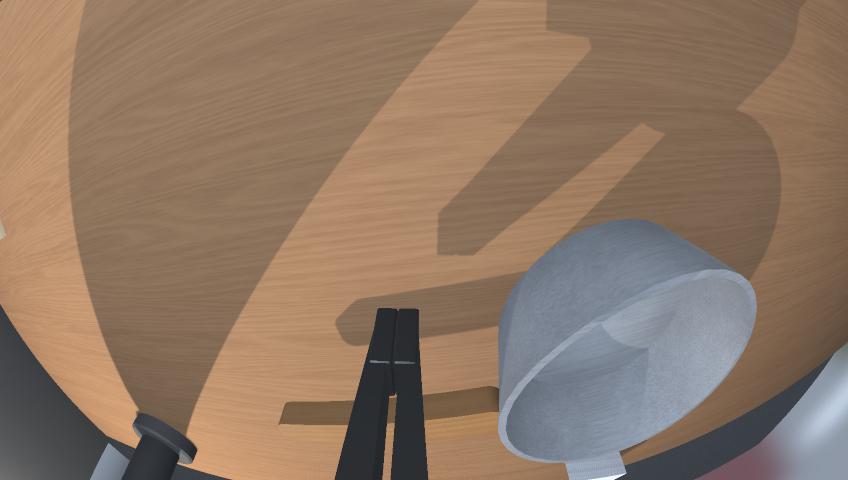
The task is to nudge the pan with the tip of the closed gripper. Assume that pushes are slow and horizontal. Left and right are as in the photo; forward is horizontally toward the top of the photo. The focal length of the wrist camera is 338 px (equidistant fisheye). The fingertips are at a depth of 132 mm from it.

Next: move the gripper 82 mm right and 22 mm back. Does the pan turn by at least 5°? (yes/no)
no
